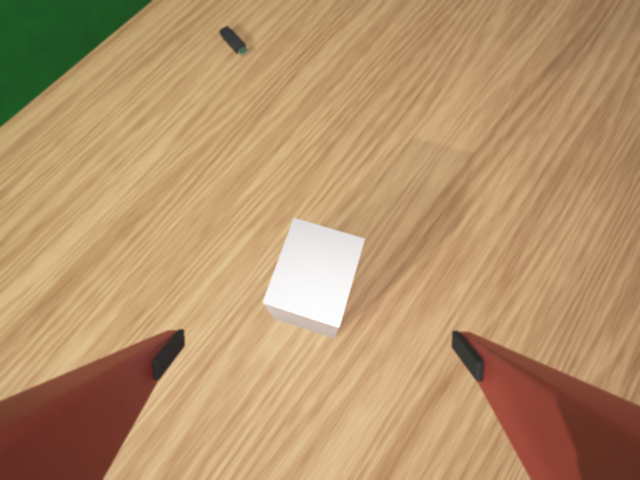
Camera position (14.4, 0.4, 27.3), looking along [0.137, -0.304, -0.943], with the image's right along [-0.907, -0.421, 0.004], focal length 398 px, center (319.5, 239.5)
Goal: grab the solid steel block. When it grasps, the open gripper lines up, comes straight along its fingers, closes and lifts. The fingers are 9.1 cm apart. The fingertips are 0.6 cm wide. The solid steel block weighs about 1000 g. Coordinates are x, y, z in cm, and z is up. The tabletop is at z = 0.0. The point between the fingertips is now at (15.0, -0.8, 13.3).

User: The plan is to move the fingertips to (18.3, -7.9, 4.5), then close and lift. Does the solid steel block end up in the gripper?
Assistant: No.
